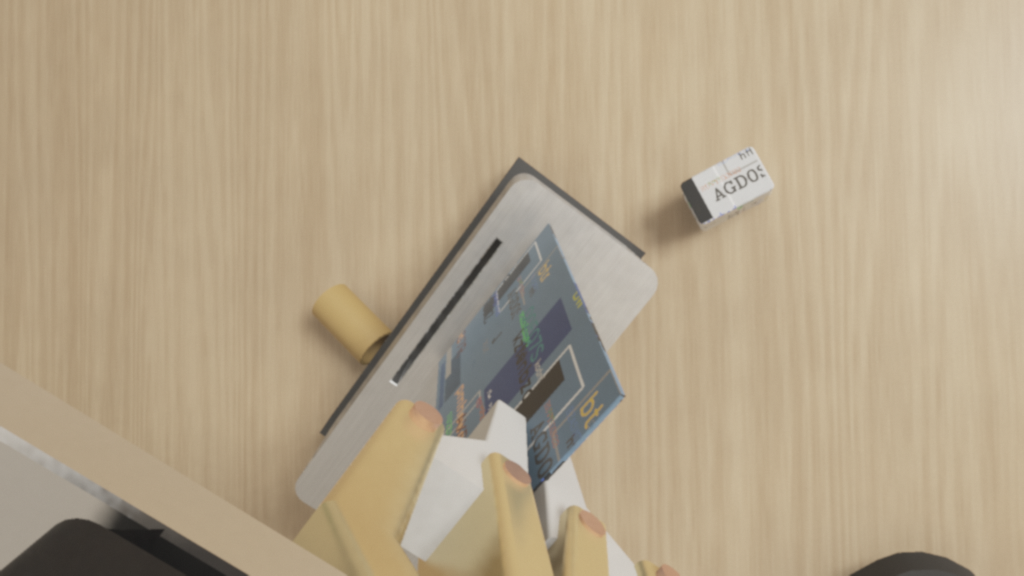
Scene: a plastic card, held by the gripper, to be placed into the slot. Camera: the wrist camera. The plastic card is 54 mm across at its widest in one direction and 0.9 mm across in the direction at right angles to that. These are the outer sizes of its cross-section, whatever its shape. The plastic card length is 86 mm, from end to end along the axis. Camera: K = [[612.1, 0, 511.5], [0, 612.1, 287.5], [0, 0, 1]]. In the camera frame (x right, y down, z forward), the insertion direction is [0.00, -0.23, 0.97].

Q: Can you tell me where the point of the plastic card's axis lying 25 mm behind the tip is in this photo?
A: (496, 336)
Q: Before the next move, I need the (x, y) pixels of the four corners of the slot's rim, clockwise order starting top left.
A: (495, 238), (501, 243), (397, 384), (391, 380)
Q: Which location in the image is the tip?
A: (492, 296)
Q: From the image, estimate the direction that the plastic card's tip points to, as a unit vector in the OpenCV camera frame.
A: [-0.07, -0.40, 0.91]
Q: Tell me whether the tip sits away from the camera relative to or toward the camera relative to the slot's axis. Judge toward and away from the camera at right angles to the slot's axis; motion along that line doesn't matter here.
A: Toward
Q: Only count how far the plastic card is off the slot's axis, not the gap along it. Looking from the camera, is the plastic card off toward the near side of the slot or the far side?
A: Near side
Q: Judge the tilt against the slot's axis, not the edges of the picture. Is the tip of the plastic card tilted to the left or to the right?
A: The tip is tilted to the left.
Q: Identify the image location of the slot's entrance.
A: (445, 313)
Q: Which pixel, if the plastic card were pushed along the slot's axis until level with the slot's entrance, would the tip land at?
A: (492, 292)
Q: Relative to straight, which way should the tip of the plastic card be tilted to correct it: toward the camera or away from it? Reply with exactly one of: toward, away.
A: away
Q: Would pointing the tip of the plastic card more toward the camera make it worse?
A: Yes
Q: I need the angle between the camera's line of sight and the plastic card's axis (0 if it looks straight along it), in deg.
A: 24.3
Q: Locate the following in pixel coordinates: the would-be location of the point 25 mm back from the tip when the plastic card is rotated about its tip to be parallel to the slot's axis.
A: (489, 319)
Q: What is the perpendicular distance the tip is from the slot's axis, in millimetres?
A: 15.8
